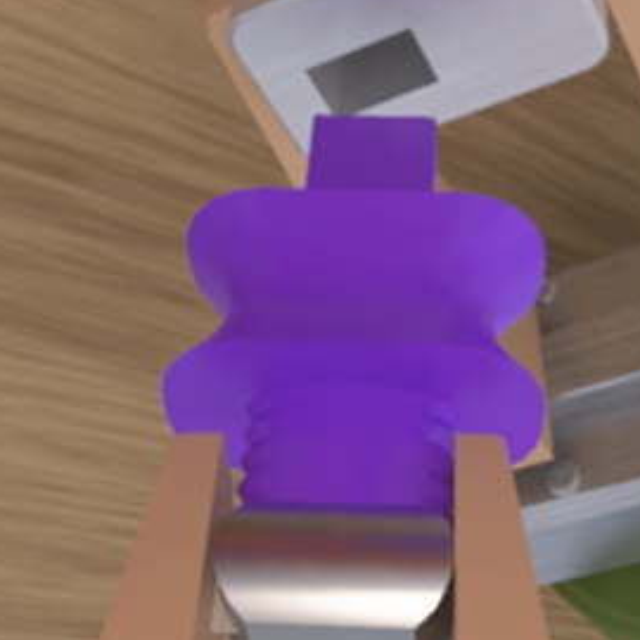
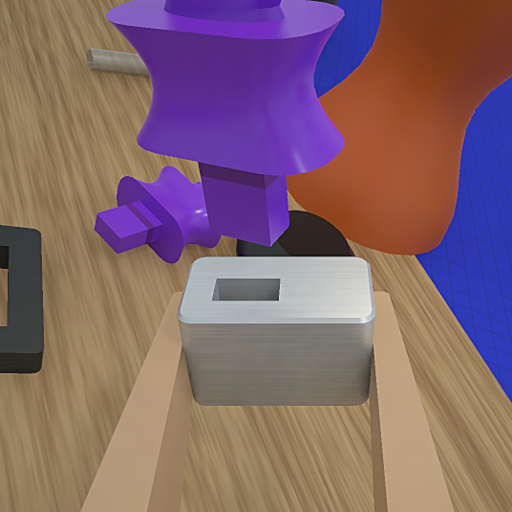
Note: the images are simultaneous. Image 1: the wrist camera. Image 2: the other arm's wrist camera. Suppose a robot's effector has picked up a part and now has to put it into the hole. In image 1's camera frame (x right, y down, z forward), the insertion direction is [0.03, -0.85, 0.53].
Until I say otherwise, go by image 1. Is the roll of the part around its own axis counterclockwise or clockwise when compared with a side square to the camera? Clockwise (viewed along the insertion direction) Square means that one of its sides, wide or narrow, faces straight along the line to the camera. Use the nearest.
counterclockwise

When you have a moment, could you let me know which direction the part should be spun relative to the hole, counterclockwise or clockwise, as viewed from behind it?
Counterclockwise

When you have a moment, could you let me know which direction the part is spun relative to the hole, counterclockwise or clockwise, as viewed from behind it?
Clockwise

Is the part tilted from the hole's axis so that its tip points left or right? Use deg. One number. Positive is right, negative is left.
1

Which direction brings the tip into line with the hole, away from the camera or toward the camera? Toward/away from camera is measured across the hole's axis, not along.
away

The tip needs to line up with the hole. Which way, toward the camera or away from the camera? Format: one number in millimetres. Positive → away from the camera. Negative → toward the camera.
1.5

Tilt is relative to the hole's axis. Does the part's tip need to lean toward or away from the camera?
It needs to lean away from the camera.

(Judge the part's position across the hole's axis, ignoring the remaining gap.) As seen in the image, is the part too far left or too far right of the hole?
Too far right

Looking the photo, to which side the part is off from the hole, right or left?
Right
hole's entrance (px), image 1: (372, 75)
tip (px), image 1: (376, 141)
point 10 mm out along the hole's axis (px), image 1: (367, 145)
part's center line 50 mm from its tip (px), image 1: (337, 609)
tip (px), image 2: (250, 230)
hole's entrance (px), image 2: (246, 289)
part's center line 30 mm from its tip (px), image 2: (224, 25)
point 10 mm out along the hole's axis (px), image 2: (241, 239)
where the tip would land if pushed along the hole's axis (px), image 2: (255, 286)
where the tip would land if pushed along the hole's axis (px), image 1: (380, 63)

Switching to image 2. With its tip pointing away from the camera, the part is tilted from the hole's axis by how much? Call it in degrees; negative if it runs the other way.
1

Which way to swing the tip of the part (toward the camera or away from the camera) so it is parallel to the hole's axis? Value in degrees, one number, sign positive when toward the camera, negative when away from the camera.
1

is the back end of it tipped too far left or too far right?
left
